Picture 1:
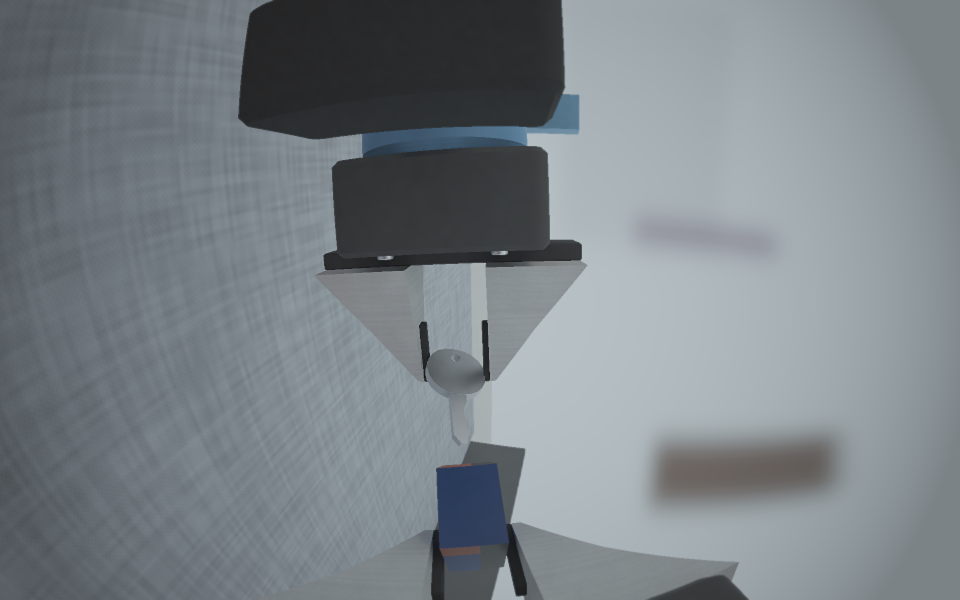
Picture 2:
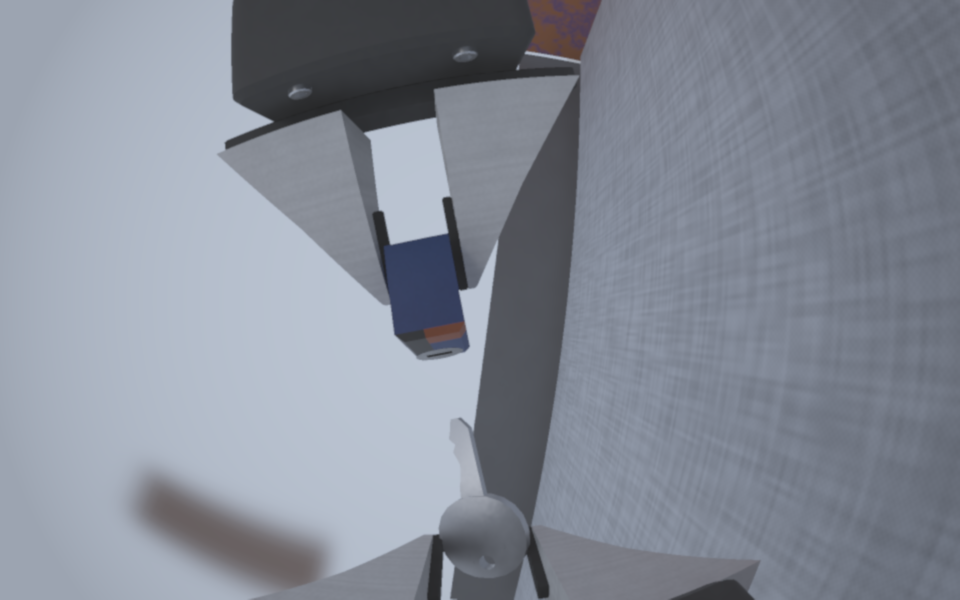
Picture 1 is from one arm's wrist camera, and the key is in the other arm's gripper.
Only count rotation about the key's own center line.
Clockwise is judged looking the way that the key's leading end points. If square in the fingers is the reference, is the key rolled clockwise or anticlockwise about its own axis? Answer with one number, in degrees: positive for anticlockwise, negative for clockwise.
22
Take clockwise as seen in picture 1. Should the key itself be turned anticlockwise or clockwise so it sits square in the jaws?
Anticlockwise
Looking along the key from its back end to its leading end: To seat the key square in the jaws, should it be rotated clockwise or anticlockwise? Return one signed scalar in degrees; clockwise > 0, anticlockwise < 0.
22
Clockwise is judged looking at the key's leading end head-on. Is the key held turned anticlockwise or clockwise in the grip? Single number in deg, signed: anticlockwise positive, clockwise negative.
-22
